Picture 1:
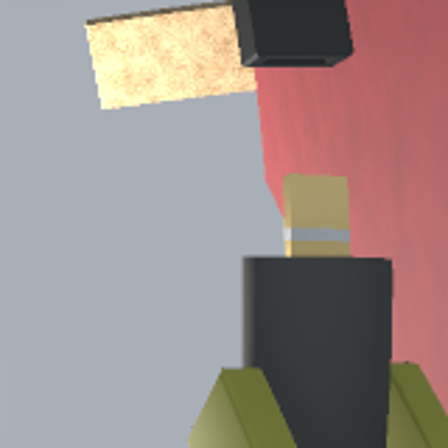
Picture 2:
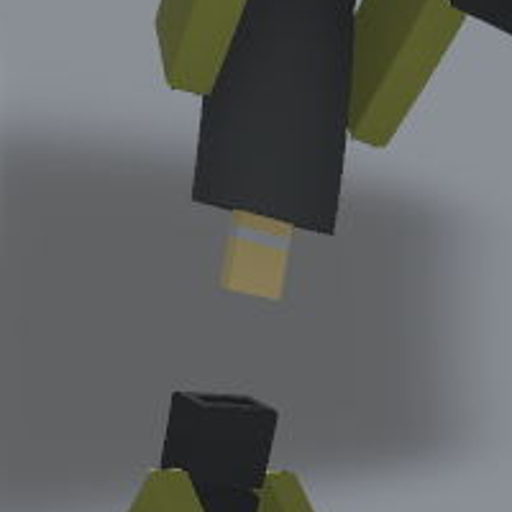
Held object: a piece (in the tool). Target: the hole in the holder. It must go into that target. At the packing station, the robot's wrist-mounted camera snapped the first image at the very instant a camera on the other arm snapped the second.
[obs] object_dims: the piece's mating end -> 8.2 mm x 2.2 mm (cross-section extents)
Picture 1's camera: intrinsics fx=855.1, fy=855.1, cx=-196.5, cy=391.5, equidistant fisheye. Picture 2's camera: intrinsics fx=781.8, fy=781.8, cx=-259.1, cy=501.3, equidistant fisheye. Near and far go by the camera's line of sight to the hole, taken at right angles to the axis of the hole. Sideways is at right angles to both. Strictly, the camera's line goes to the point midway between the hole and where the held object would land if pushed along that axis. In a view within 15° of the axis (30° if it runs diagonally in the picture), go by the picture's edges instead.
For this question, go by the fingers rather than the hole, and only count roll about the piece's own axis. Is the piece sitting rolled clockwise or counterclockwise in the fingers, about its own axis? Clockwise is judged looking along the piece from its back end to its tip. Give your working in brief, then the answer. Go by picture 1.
Across its tip, its midline runs from (287, 174) to (342, 177)
Square in the fingers, that would run from (289, 174) to (339, 177)
So it's rolled about 11° counterclockwise
So: counterclockwise

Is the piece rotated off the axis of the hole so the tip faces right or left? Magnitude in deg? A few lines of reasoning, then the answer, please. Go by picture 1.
Tip at (315, 175)
30 mm back along its center line: (314, 419)
If it were straight, that would be at (325, 417)
The difference has a component of 10.5 px left
At about 7.54 px/mm, that's 10.5 / 7.54 = 1.4 mm
Its back end leans asin(1.4 / 30) = 3° that way, so its tip points right
So: 3° right

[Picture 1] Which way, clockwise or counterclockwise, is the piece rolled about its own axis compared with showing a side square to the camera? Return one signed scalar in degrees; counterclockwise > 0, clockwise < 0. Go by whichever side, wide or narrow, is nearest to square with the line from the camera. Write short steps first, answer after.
Across its tip, its midline runs from (287, 174) to (342, 177)
Square to the camera, that would run from (285, 176) to (345, 175)
So it's rolled about 24° clockwise
So: -24

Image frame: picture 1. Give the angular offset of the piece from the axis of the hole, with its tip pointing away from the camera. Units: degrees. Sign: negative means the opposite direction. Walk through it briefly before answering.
Tip at (315, 175)
30 mm back along its center line: (314, 419)
If it were straight, that would be at (325, 417)
The difference has a component of 2.2 px closer to the camera
At about 1.61 px/mm, that's 2.2 / 1.61 = 1.4 mm
Its back end leans asin(1.4 / 30) = 3° that way, so its tip points farther from the camera
So: 3

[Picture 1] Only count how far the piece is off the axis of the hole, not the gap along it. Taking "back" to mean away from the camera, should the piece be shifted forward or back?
back
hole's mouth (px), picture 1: (297, 61)
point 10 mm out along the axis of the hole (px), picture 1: (307, 139)
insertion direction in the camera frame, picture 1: [-0.10, -0.98, -0.14]
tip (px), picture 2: (250, 293)
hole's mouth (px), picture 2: (226, 400)
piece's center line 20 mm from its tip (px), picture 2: (272, 140)
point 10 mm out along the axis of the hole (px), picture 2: (238, 326)
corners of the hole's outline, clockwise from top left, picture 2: (192, 394), (246, 398), (259, 405), (205, 402)
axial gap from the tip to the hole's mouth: 14.7 mm
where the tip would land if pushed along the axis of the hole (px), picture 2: (233, 403)
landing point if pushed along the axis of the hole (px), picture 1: (300, 59)
